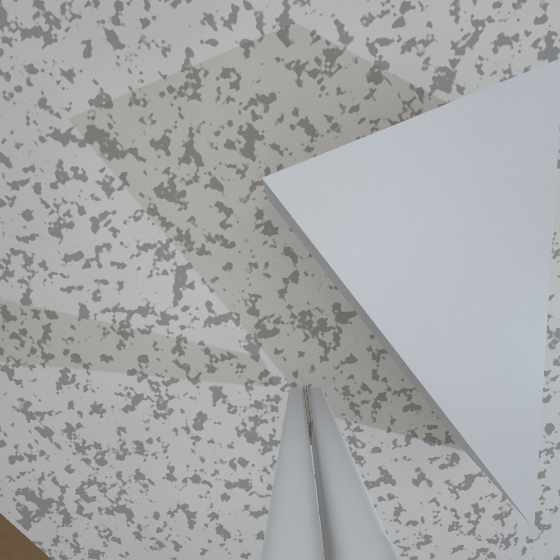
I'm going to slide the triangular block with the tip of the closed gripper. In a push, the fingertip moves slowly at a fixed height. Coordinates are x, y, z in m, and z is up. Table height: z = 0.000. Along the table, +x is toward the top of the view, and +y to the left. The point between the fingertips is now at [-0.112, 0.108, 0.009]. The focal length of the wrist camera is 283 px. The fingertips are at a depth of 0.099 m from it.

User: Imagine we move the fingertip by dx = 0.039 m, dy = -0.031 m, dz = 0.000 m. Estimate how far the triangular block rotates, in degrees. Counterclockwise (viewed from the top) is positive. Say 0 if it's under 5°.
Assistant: 0
